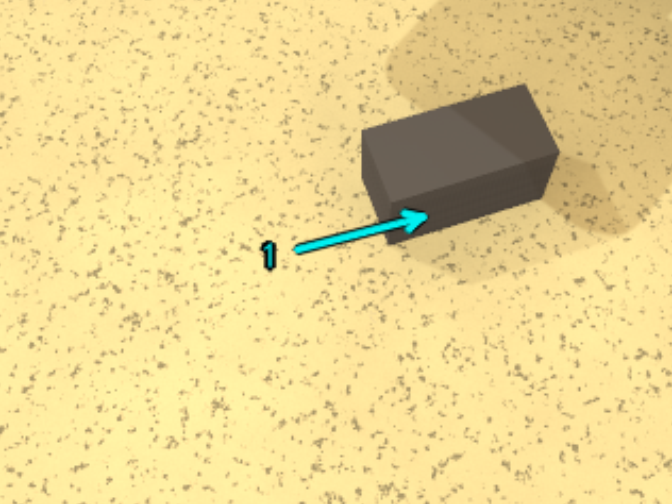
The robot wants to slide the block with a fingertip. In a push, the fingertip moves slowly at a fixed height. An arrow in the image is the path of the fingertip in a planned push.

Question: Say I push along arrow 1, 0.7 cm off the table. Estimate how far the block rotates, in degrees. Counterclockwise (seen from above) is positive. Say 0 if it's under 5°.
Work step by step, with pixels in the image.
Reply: The push goes from (297, 249) to (422, 217).
In the image, it goes mostly right.
The center of mass is at (455, 165). Projected to the push's height, it's at (453, 176).
The push's line passes below the center of mass.
Pushing right, below the center of mass, turns it counterclockwise.
Answer: 19
